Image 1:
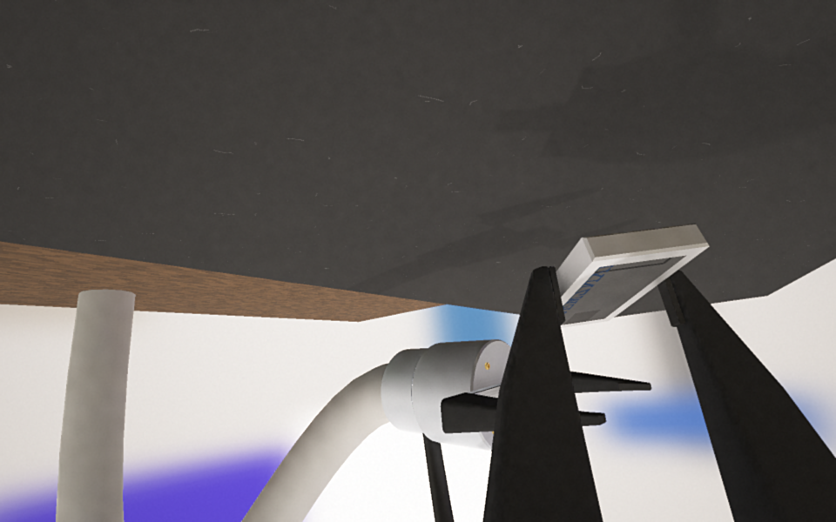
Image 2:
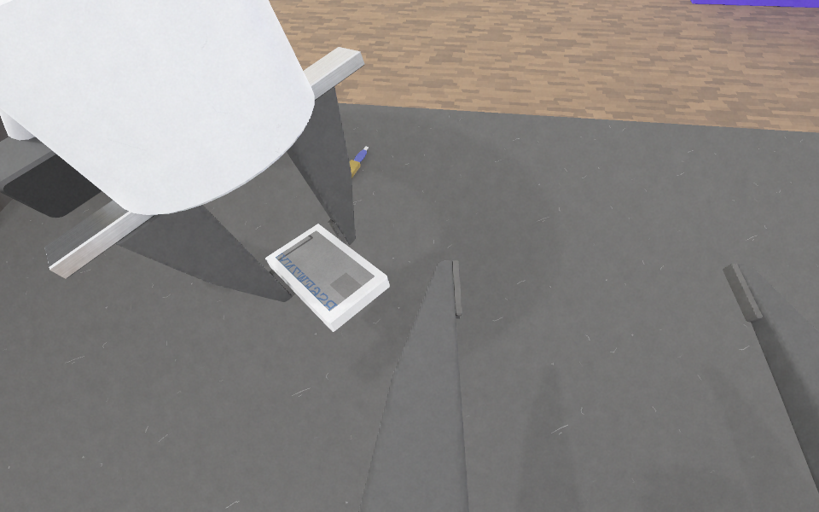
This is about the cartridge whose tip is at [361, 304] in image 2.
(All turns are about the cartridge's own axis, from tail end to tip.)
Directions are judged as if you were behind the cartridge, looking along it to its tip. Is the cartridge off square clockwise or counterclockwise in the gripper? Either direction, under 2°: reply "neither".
counterclockwise

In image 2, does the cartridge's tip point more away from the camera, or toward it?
toward
